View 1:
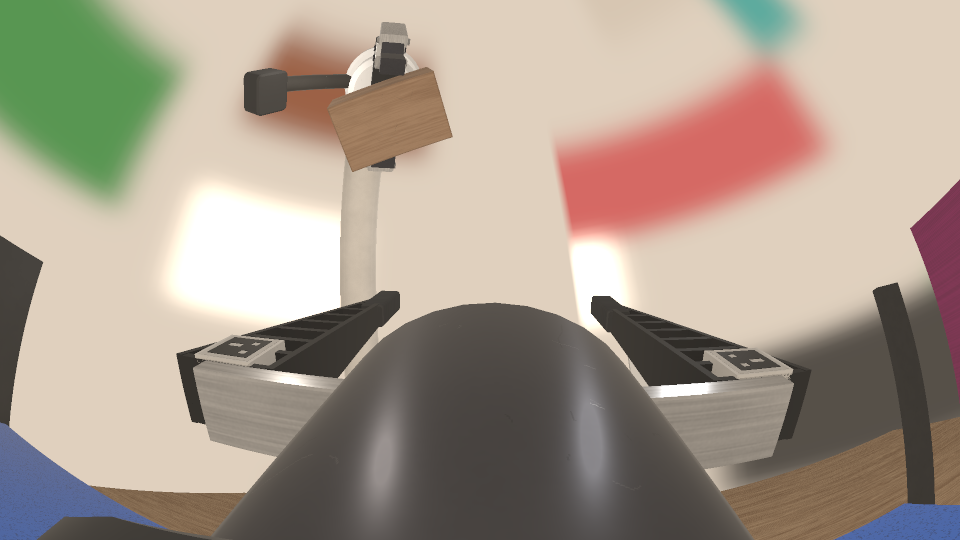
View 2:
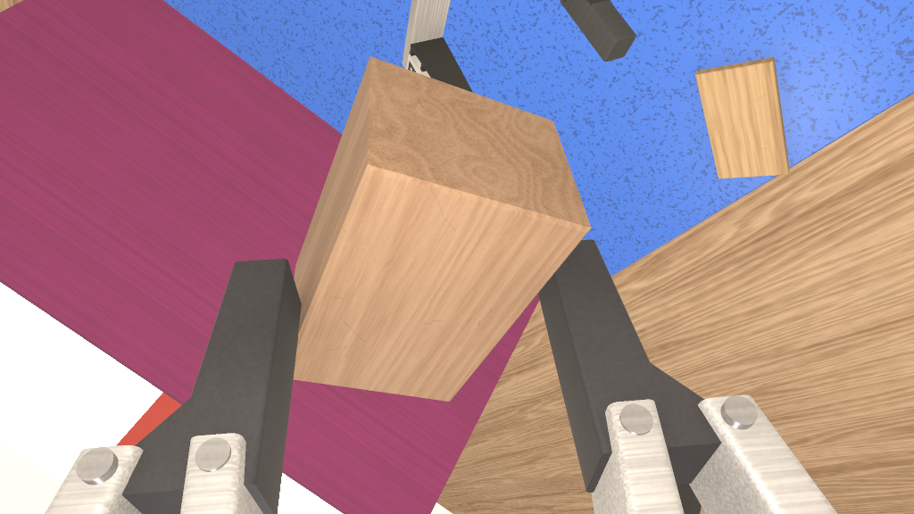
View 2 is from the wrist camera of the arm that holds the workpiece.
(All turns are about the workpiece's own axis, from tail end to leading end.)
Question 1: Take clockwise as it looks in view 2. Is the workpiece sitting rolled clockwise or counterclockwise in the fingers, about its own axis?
Clockwise
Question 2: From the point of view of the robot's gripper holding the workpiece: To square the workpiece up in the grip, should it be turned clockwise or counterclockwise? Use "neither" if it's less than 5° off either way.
Counterclockwise
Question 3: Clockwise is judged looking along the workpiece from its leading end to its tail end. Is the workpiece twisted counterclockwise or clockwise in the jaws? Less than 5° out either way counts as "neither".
Counterclockwise
